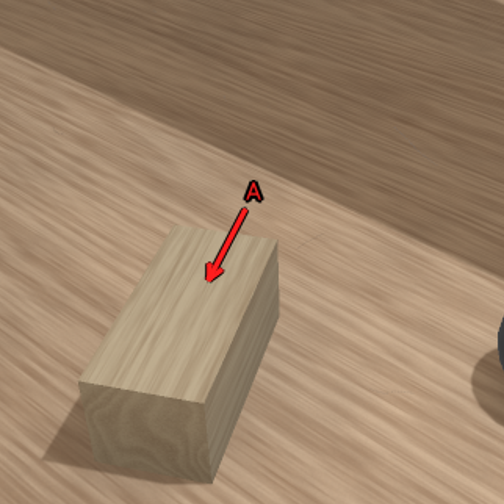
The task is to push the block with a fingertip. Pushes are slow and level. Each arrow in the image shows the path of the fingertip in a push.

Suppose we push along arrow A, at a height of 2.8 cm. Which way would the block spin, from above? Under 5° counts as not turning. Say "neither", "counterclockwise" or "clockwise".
neither
